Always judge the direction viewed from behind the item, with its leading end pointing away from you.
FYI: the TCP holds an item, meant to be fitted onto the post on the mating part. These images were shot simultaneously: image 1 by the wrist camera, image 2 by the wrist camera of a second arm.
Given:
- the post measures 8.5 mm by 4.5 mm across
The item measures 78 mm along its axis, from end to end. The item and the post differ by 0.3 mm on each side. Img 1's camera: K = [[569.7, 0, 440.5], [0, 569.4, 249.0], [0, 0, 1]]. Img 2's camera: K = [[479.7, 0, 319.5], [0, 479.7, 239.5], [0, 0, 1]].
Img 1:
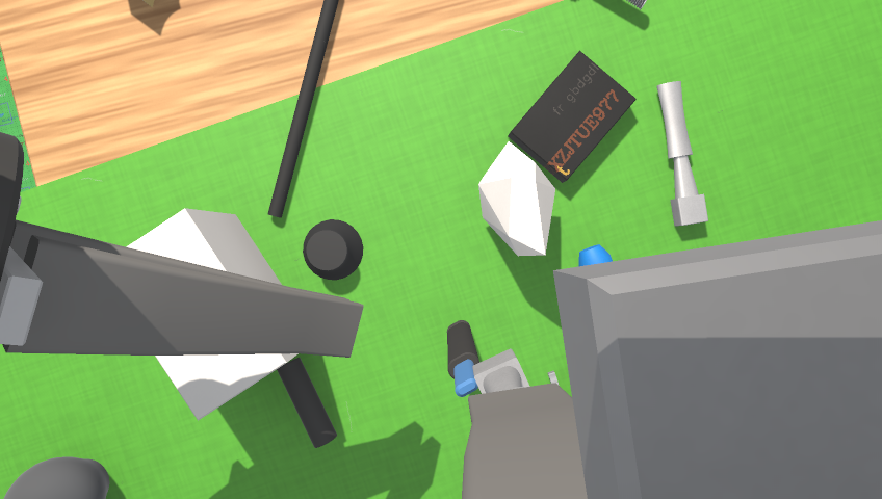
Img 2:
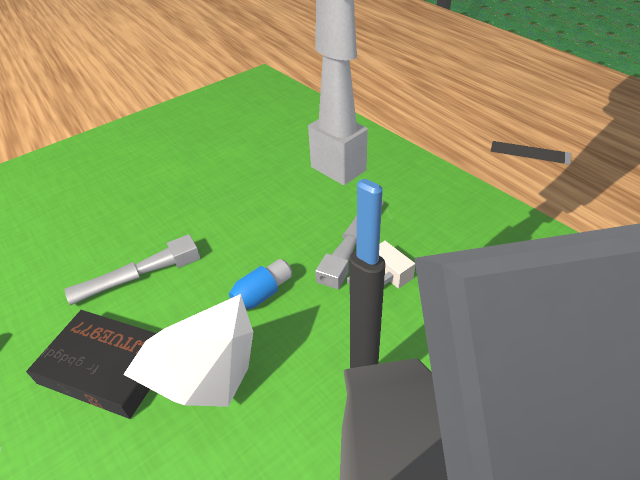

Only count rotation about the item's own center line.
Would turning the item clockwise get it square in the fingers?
yes
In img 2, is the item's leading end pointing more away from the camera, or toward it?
away
